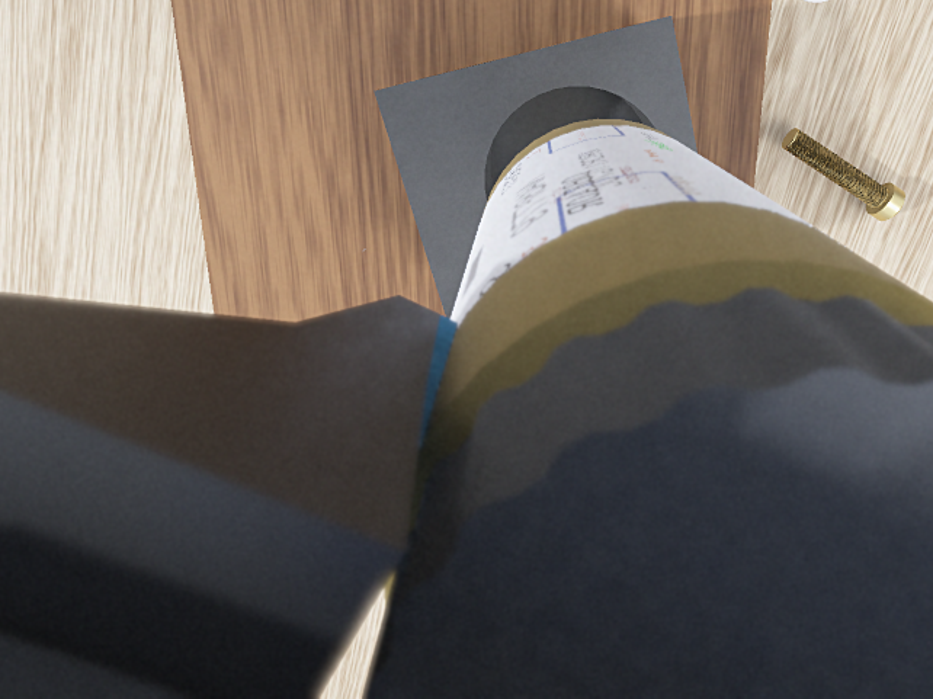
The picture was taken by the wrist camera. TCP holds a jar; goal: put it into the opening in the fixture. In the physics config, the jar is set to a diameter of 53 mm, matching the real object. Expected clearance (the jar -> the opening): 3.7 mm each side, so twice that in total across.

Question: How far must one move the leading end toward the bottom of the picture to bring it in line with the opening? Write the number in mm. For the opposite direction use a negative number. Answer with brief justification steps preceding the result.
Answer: Leading end at [602, 240], opening at [577, 181]
Gap along the axis ≈ 78.2 mm
Pushed straight in, it lands at [579, 178]
Its miss has a component of 3.3 px toward the top of the picture
Scale that way ≈ 3.04 px/mm
Offset = 3.3 / 3.04 = 1.1 mm
=> 1.1

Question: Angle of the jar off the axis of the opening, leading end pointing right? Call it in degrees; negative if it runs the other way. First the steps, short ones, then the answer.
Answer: Leading end at [602, 240]
50 mm back along its center line: [634, 326]
If it were straight, that would be at [635, 327]
The difference has a component of 0.8 px left
At about 6.6 px/mm, that's 0.8 / 6.6 = 0.1 mm
Its rear end leans asin(0.1 / 50) = 0° that way
=> 0

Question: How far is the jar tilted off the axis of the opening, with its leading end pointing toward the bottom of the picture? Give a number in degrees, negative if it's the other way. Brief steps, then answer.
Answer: Leading end at [602, 240]
50 mm back along its center line: [634, 326]
If it were straight, that would be at [635, 327]
The difference has a component of 0.4 px toward the top of the picture
At about 6.18 px/mm, that's 0.4 / 6.18 = 0.1 mm
Its rear end leans asin(0.1 / 50) = 0° that way
=> 0
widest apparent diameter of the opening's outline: 186 px
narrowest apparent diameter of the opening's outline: 182 px
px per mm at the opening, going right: 3.1
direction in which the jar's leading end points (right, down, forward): [-0.06, -0.29, 0.96]
